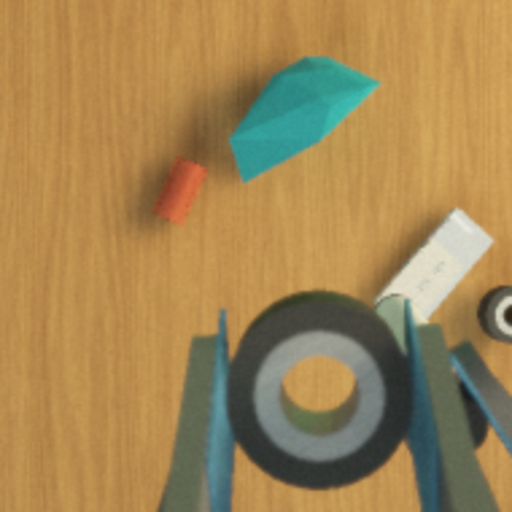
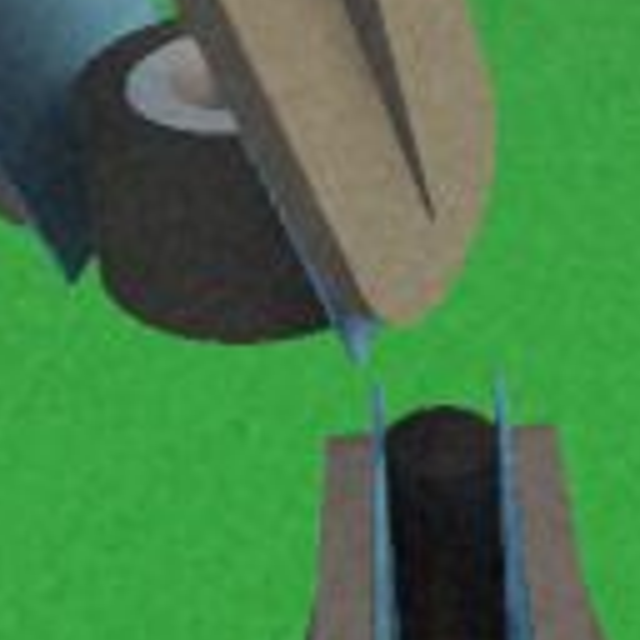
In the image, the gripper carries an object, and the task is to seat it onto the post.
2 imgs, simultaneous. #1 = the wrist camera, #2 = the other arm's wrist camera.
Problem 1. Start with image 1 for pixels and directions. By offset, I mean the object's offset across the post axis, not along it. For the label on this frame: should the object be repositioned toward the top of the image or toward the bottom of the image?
Bottom
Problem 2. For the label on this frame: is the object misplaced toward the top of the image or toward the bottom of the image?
Top
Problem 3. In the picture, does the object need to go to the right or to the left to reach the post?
It needs to go to the right.
